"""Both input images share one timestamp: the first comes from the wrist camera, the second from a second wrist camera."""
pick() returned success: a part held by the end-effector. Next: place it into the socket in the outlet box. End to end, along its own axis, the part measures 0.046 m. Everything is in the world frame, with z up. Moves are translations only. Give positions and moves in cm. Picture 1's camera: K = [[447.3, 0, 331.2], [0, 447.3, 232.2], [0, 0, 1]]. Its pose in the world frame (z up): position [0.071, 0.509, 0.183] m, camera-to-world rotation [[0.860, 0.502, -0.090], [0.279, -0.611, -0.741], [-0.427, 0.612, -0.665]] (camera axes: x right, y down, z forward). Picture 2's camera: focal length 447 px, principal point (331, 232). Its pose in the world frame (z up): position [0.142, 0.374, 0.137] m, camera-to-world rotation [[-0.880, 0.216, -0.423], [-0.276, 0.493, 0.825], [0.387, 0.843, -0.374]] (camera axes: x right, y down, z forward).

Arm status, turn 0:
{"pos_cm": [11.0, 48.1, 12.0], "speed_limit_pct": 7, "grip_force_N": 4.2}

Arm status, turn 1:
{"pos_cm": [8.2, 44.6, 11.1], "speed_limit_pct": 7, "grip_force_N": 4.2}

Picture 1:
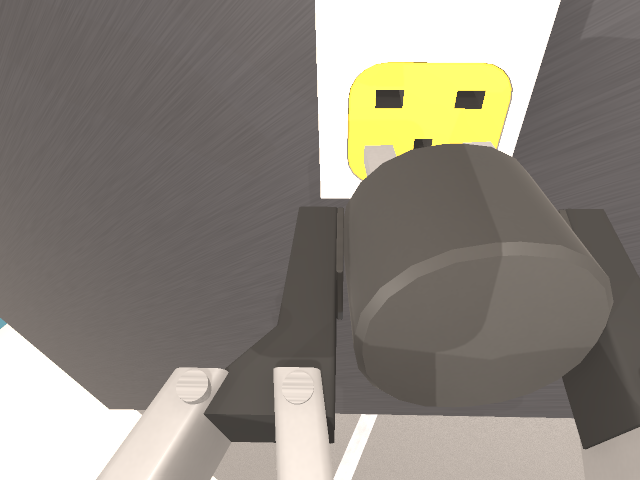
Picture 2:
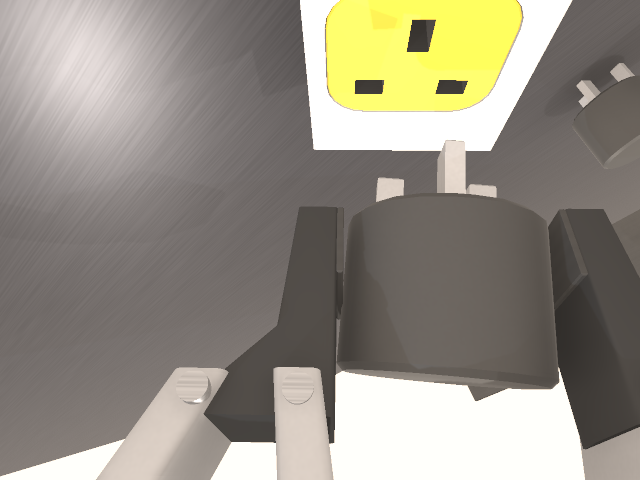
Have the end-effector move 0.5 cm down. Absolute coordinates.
[8.2, 44.6, 10.6]
